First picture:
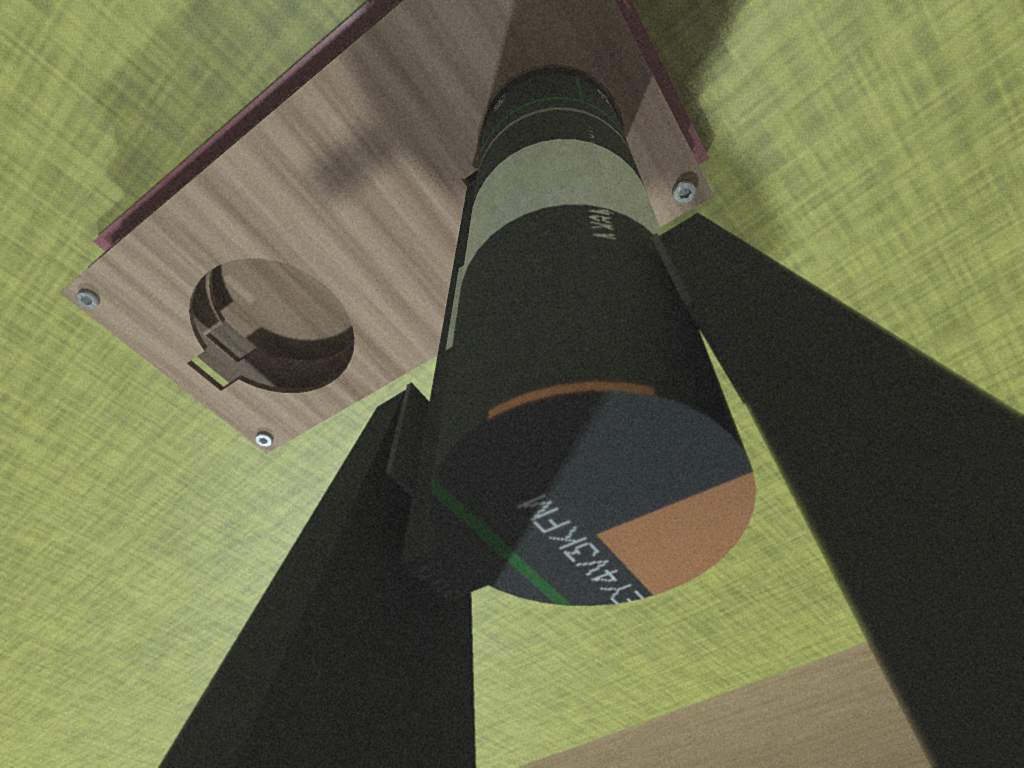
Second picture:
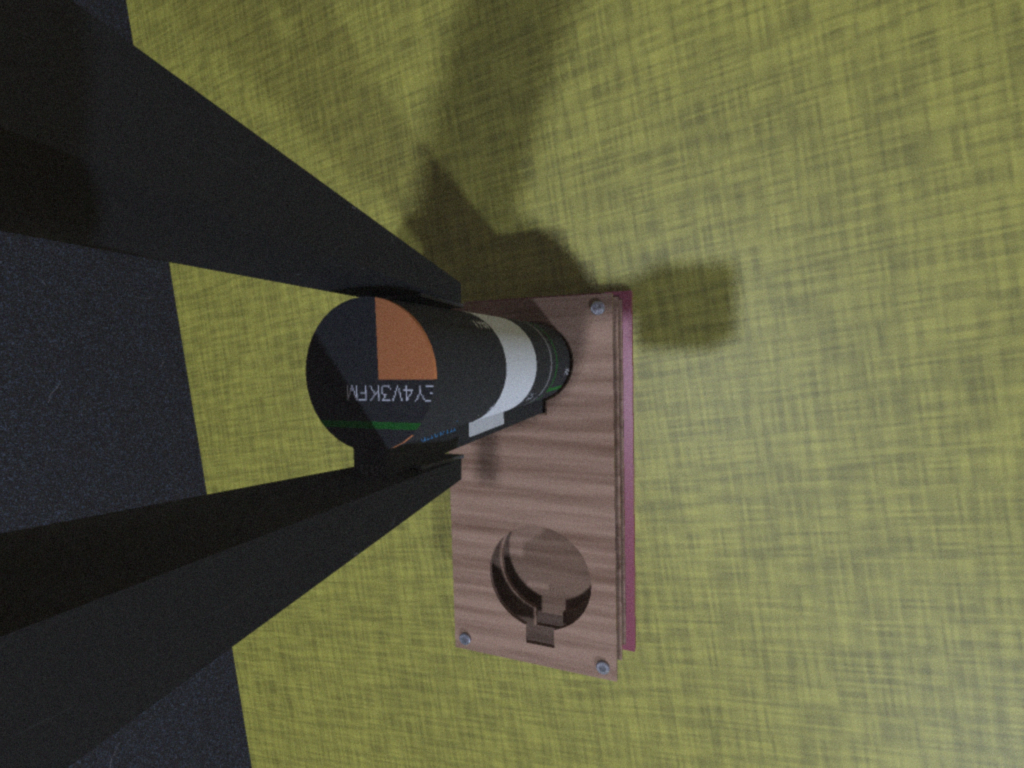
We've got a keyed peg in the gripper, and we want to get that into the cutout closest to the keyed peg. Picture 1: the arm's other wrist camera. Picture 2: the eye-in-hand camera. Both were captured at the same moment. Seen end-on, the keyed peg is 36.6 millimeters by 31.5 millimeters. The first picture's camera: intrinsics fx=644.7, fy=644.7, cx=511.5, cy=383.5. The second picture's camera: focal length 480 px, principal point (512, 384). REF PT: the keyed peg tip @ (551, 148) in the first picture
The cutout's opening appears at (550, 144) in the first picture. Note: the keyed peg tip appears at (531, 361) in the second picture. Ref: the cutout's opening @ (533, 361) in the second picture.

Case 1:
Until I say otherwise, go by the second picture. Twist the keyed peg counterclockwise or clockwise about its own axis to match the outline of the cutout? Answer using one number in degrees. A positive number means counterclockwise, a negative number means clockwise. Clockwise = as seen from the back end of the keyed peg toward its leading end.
0
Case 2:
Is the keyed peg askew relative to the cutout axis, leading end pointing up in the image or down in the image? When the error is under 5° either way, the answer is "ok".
ok
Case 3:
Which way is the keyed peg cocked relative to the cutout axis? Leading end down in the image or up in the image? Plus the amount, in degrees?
0°
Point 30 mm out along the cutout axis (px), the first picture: (556, 196)
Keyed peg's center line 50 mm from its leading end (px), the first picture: (562, 251)
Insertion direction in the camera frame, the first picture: [0.01, -0.62, 0.78]
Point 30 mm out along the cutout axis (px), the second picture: (507, 363)
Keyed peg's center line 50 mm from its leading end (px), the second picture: (480, 365)
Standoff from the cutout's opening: 2.8 mm
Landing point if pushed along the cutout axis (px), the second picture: (534, 361)
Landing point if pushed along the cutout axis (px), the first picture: (551, 144)
